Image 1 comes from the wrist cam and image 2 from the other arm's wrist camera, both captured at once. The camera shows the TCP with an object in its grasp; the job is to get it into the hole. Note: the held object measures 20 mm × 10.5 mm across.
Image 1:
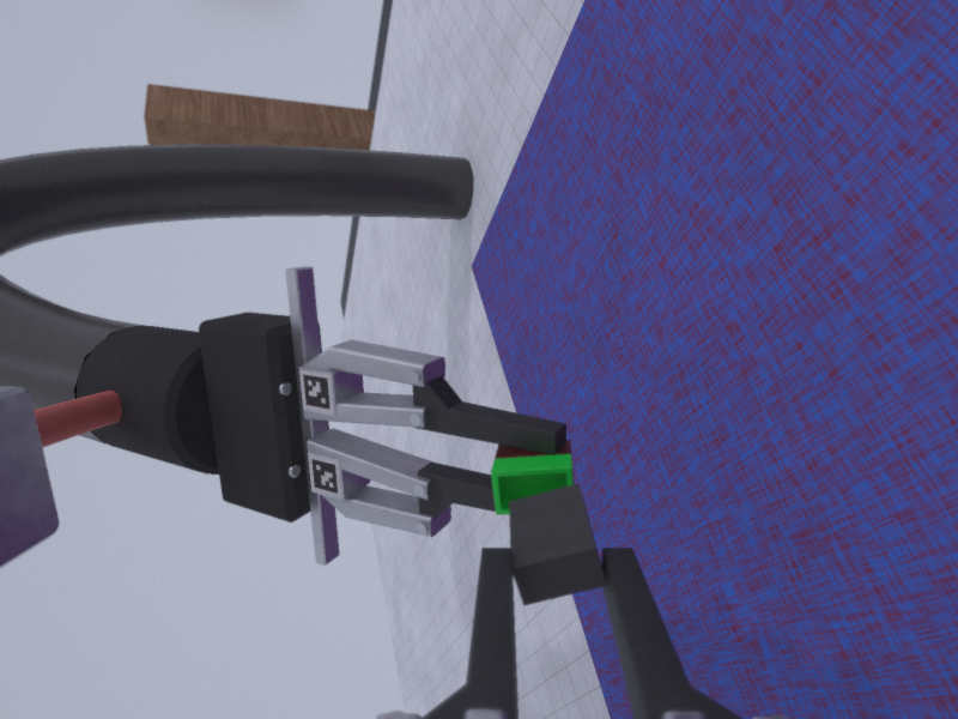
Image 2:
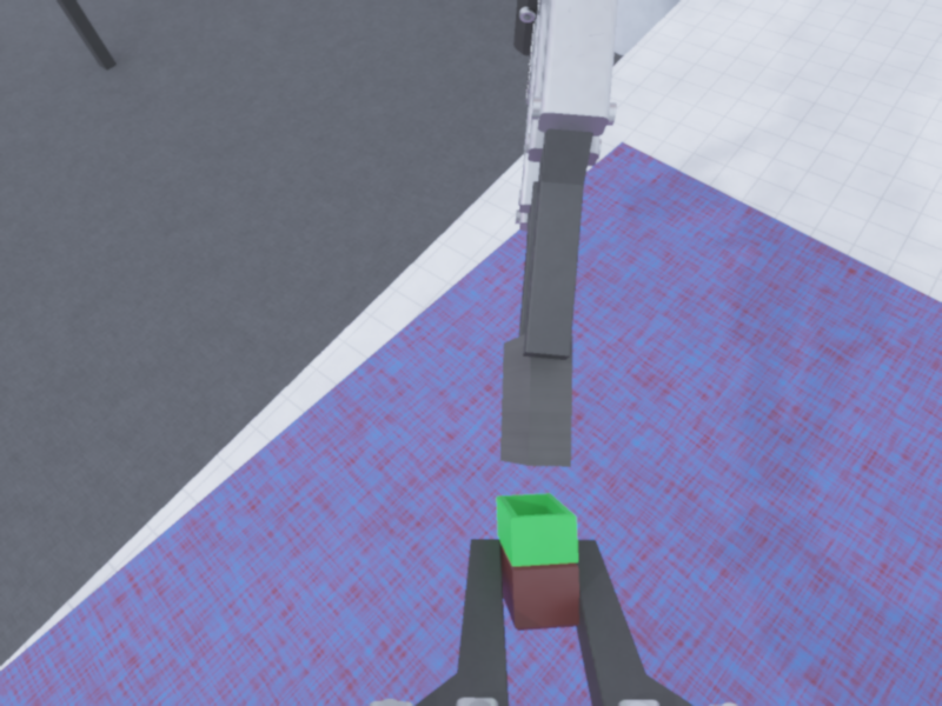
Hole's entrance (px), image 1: (533, 491)
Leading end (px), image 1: (548, 508)
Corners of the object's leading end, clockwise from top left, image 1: (509, 501), (578, 483), (588, 515), (519, 533)
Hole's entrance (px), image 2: (533, 504)
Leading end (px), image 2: (533, 463)
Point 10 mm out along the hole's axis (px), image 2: (531, 461)
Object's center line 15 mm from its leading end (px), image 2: (534, 401)
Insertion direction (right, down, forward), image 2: [0.03, 1.00, -0.03]
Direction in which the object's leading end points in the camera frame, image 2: [-0.04, 0.99, -0.13]
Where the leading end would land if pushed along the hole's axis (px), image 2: (534, 499)
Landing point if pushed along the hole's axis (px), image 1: (549, 495)
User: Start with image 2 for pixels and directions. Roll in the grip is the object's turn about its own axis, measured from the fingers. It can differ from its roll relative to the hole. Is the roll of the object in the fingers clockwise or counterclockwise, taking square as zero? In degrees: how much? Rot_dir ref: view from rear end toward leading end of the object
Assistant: 16 degrees counterclockwise
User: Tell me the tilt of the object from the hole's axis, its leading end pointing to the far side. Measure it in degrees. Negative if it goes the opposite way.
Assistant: -6
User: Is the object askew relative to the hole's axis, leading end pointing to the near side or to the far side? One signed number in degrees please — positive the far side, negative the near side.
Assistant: -6
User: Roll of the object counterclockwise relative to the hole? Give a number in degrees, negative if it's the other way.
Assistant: 10
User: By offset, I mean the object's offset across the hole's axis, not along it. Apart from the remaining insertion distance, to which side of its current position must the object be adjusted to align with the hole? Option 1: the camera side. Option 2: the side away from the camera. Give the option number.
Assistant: 1
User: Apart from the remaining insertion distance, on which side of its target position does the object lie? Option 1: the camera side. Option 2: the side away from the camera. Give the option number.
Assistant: 2
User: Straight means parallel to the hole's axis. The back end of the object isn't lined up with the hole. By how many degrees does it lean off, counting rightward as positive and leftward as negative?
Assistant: +3°
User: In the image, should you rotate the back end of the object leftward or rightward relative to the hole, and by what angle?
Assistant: Leftward, 3°
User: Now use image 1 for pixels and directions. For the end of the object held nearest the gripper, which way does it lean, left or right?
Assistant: right
